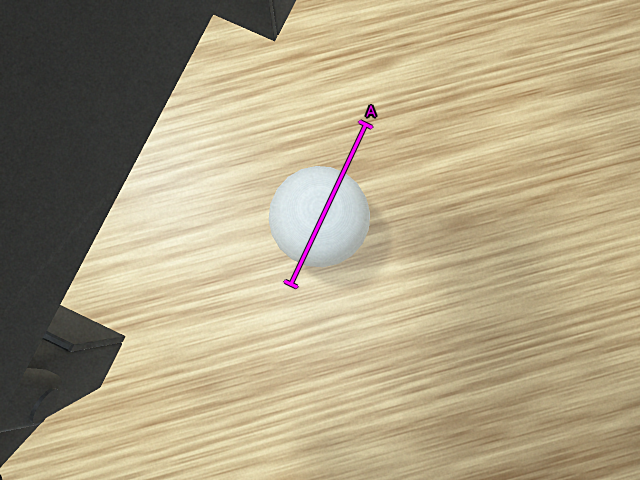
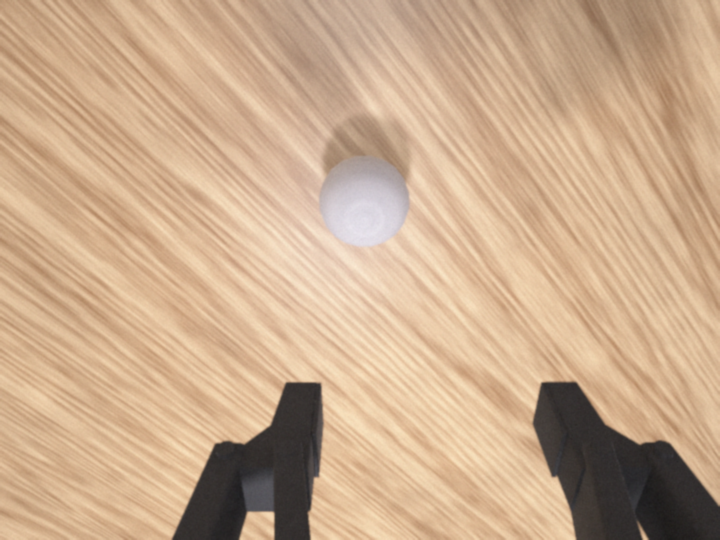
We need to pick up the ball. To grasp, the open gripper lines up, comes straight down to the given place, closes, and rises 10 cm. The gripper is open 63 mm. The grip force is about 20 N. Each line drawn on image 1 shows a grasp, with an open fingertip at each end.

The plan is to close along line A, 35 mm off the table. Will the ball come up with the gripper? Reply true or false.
false
